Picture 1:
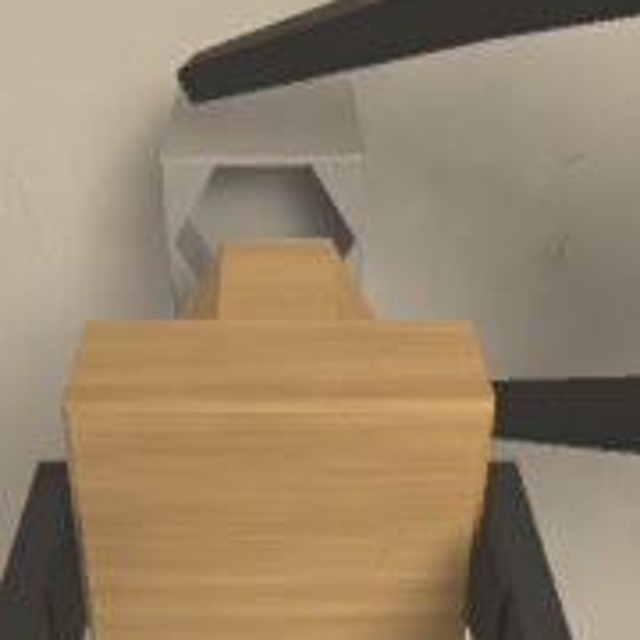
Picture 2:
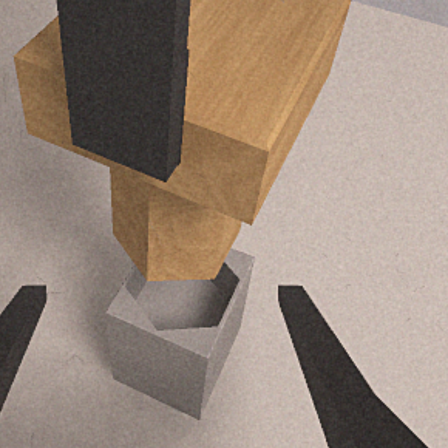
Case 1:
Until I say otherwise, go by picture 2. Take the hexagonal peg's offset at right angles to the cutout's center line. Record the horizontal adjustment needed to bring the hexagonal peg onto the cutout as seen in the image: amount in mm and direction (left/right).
2.4 mm right
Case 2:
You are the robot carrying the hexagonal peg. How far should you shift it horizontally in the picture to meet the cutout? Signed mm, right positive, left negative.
+2.4 mm
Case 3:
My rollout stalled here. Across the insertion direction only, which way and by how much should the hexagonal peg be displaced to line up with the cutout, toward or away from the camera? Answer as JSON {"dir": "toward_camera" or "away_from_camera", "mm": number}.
{"dir": "away_from_camera", "mm": 1.5}
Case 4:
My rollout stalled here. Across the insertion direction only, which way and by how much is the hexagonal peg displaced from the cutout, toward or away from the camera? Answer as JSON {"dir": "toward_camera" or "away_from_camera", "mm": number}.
{"dir": "toward_camera", "mm": 1.5}
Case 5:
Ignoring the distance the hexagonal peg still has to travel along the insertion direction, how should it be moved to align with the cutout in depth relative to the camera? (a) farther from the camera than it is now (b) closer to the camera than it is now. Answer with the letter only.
a
